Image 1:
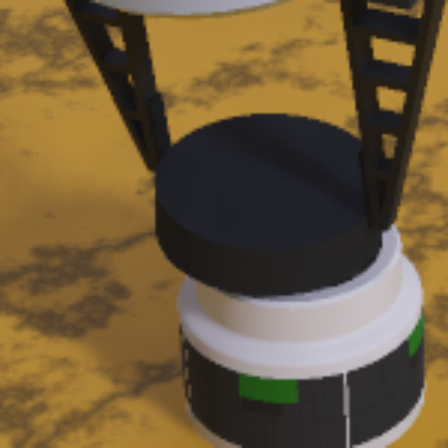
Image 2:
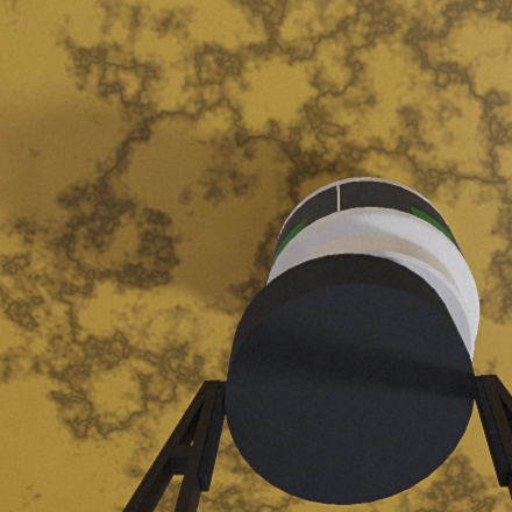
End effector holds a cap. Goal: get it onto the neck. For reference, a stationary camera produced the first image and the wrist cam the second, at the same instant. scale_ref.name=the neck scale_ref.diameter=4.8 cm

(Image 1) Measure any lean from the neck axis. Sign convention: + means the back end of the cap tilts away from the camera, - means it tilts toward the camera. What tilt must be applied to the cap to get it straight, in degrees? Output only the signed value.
+3.9

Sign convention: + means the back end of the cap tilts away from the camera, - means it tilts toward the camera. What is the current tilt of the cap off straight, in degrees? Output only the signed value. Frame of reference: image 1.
-3.9

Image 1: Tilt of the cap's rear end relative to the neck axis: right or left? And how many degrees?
Right, 3.1°

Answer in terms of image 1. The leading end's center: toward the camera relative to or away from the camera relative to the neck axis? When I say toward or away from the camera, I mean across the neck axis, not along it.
Away
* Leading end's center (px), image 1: [269, 225]
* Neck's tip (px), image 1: [297, 243]
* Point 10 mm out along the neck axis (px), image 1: [295, 207]
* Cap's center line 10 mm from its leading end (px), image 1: [269, 190]
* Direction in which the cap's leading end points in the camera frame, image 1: [-0.02, 0.88, 0.48]
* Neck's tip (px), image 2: [374, 346]
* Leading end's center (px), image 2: [345, 357]
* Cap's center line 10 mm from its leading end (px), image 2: [350, 388]
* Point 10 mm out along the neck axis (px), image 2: [377, 374]
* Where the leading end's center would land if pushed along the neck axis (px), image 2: [345, 348]
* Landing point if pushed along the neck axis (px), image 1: [270, 237]

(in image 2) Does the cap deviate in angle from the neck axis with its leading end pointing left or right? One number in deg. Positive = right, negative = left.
-4.6

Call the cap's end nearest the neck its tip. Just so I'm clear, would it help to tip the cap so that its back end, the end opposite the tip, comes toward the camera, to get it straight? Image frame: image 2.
Yes
